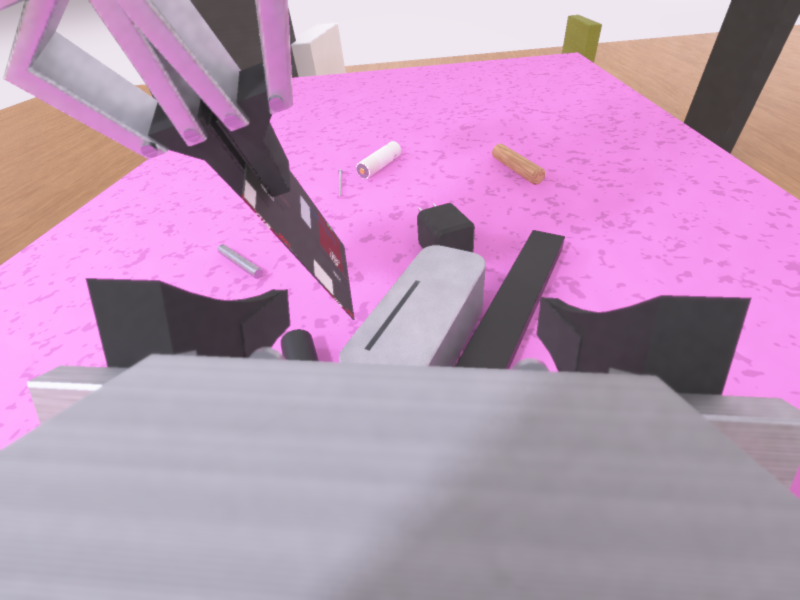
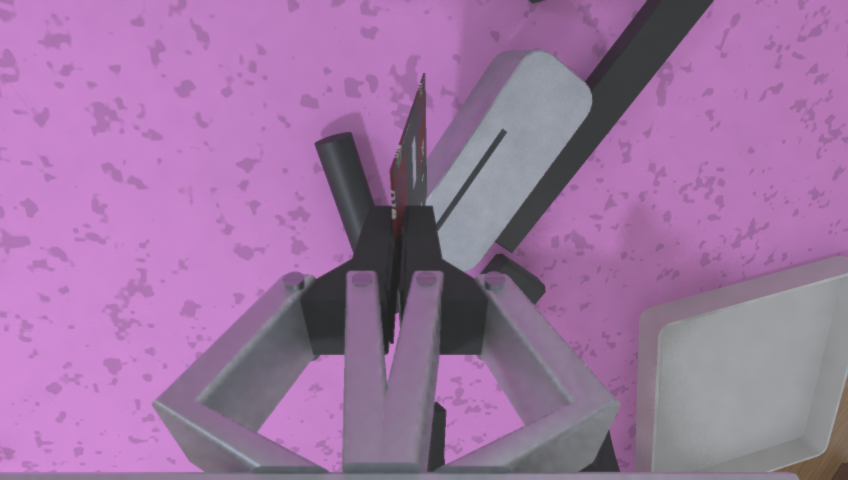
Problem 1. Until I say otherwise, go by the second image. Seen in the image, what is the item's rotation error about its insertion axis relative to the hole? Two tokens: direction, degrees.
anticlockwise 36

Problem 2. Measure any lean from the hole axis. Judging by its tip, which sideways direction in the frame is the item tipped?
Right

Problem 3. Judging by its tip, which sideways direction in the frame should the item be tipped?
Left

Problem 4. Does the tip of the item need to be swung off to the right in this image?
No.

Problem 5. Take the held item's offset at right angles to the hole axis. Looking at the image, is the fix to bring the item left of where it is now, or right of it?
The fix is to bring it right.

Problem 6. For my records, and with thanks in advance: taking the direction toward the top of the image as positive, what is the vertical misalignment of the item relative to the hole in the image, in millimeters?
+22 mm

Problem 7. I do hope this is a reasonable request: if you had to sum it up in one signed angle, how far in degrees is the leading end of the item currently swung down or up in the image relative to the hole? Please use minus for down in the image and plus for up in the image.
+12°

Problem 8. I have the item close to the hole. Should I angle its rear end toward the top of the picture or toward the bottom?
Top
